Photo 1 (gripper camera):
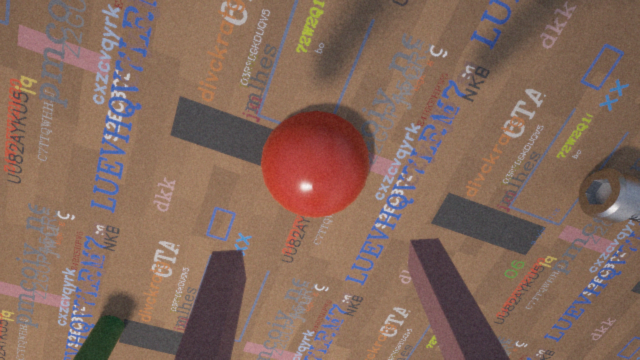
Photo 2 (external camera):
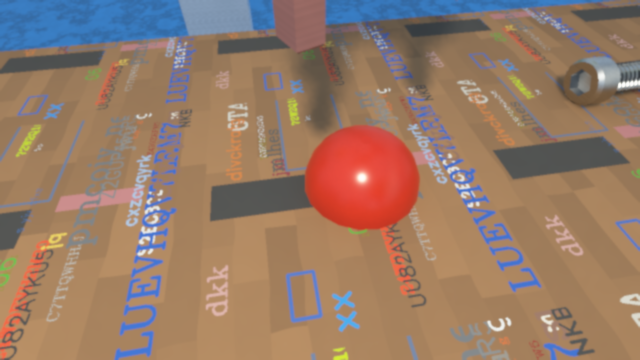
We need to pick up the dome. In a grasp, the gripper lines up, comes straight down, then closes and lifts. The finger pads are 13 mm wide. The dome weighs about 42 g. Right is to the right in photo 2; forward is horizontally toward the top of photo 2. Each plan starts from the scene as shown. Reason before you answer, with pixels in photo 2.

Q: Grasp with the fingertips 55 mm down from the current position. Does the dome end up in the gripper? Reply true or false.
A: Open fingertips: (316, 154) and (416, 108)
Their height above the table: 39 mm
Way in: clear.
Between the pads: nothing. They close 6 mm short of it.
Answer: false

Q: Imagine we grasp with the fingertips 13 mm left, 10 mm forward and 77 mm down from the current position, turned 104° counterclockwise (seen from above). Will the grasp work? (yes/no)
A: Open fingertips: (299, 123) and (385, 175)
Their height above the table: 17 mm
Way in: a finger hits the dome at (391, 162).
Answer: no
